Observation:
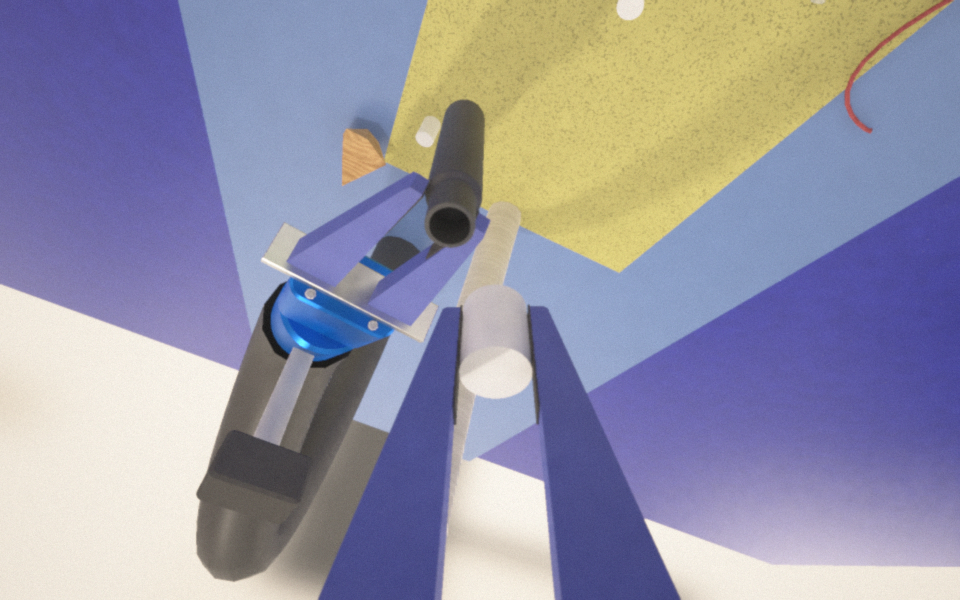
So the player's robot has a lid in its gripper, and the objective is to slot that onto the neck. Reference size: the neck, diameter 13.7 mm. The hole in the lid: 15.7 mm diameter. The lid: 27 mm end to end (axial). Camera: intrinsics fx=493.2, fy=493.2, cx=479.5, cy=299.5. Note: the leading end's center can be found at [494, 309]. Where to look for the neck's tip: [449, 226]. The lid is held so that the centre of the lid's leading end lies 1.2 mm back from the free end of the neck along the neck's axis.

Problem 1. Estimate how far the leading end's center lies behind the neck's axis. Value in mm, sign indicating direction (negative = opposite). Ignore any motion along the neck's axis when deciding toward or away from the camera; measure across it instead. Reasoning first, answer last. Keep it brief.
Leading end at [494, 309], neck at [449, 226]
Gap along the axis ≈ 1.2 mm
Pushed straight on, it lands at [494, 307]
Its miss has a component of 78.0 px away from the viewer
Scale that way ≈ 2.94 px/mm
Offset = 78.0 / 2.94 = 26.5 mm
=> +26.5

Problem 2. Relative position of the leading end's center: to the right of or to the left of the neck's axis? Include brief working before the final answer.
Leading end at [494, 309], neck at [449, 226]
Gap along the axis ≈ 1.2 mm
Pushed straight on, it lands at [494, 307]
Its miss has a component of 49.1 px to the right
Scale that way ≈ 3.52 px/mm
Offset = 49.1 / 3.52 = 13.9 mm
=> right
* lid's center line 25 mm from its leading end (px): [495, 369]
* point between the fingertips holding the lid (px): [495, 313]
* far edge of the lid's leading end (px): [492, 333]
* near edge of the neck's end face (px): [450, 202]
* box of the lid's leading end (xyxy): [463, 283, 526, 333]
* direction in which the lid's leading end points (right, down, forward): [0.02, -0.60, 0.80]
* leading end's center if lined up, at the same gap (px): [449, 228]
